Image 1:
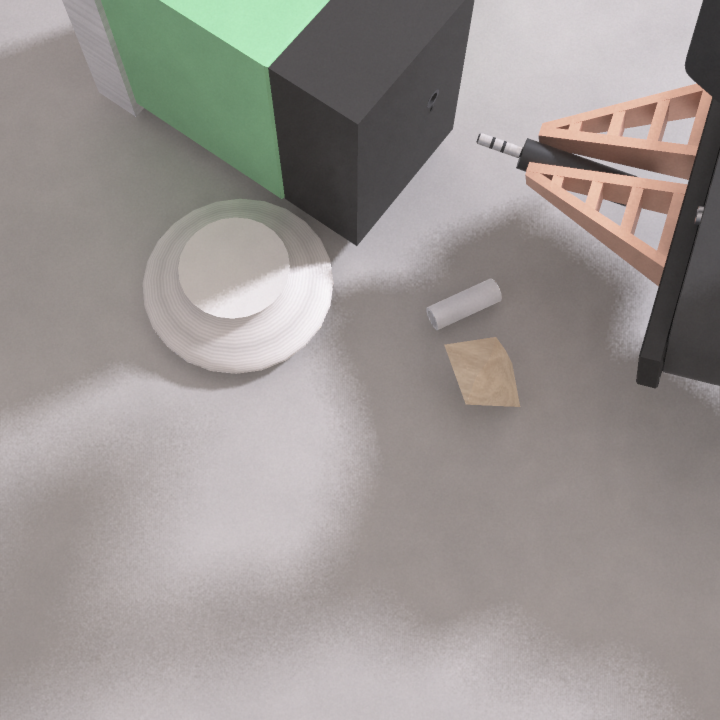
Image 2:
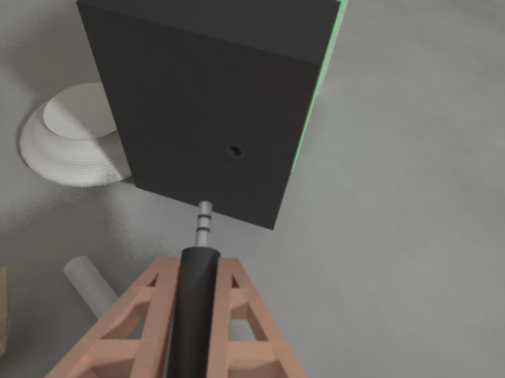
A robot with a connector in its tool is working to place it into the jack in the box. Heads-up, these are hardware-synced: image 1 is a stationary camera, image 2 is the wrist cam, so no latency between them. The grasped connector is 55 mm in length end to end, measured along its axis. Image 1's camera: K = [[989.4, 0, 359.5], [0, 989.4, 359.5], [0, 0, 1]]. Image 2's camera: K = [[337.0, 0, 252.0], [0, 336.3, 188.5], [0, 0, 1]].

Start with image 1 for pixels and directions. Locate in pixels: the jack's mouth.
(433, 98)
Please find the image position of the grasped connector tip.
(477, 137)
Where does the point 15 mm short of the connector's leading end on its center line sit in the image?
(524, 154)
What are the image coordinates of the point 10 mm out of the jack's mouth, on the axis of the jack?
(460, 115)
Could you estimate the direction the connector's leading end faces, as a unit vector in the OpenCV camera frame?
[-0.94, -0.34, 0.03]
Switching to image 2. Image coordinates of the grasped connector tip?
(205, 202)
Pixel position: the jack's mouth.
(234, 151)
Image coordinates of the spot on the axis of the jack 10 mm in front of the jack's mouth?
(222, 176)
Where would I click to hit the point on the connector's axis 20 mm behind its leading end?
(199, 278)
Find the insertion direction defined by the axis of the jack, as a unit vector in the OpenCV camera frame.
[0.29, -0.76, 0.58]
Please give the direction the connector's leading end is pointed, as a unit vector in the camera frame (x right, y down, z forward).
[0.01, -0.86, 0.52]
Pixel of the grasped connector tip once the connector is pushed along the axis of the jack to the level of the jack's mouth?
(228, 155)
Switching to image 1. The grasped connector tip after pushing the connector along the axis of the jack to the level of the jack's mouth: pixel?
(429, 107)
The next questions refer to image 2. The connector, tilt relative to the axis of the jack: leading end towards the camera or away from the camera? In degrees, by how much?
0.4 degrees towards
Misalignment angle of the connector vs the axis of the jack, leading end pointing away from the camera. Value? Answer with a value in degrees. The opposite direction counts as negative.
-0.4
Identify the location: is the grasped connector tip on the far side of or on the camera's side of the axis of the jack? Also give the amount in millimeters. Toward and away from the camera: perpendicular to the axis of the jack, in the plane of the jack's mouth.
3.0 mm to the far side
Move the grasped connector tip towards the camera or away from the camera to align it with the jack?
towards
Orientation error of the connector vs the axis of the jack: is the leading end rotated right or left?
left
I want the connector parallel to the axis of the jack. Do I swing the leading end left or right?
right
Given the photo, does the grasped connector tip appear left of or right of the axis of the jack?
left
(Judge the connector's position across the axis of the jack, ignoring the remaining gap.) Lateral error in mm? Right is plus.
-1.1 mm
